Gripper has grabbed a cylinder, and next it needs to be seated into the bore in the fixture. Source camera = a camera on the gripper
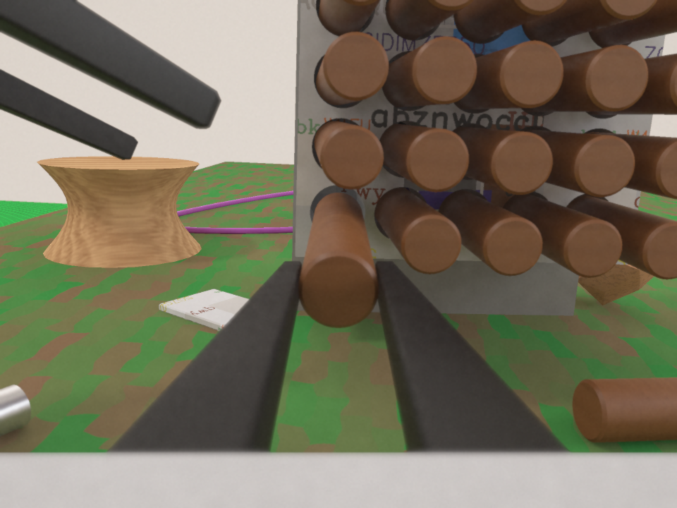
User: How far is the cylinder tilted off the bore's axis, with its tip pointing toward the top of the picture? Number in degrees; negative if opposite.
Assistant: +1
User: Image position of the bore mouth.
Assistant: (337, 212)
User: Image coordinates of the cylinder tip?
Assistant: (338, 216)
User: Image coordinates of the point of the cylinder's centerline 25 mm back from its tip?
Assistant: (338, 229)
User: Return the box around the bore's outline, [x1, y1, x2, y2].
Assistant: [310, 185, 365, 239]
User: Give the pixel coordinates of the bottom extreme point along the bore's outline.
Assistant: (337, 239)
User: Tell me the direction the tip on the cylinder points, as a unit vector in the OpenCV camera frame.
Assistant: [0.00, -0.24, 0.97]
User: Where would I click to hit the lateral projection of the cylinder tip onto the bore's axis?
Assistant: (338, 215)
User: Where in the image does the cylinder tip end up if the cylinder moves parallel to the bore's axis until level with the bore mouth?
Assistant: (337, 213)
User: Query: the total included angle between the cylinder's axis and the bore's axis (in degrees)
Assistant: 3
